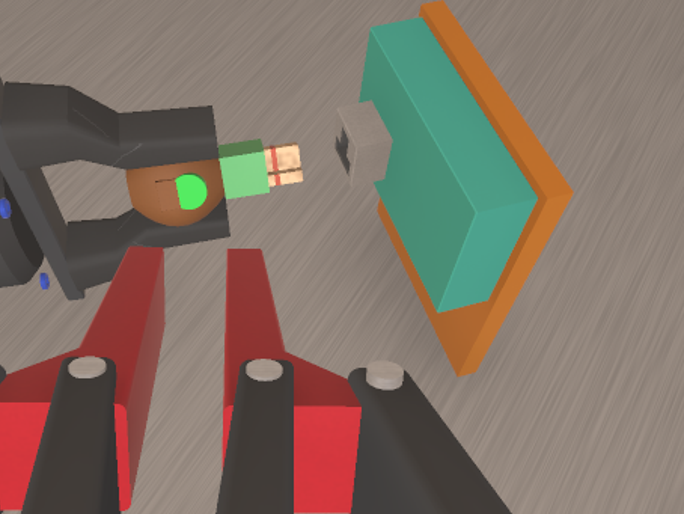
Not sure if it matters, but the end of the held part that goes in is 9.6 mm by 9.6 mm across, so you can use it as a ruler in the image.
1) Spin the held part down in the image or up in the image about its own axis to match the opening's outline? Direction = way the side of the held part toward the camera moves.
Down

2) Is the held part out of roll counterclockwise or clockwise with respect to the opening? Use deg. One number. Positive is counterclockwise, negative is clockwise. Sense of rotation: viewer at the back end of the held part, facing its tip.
31

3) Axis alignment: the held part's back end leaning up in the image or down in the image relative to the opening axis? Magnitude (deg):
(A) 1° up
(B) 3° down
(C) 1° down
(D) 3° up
D

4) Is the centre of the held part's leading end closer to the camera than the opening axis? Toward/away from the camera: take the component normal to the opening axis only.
Yes
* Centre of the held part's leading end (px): (299, 159)
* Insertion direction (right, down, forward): [0.96, -0.23, 0.14]
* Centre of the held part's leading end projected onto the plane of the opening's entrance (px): (349, 148)
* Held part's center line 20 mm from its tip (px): (229, 170)

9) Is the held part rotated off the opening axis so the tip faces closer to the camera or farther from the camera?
Closer
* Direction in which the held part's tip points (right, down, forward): [0.99, -0.15, -0.02]
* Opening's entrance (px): (343, 147)
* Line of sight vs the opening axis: 73°

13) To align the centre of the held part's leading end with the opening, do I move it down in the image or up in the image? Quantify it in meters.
0.0006 m up
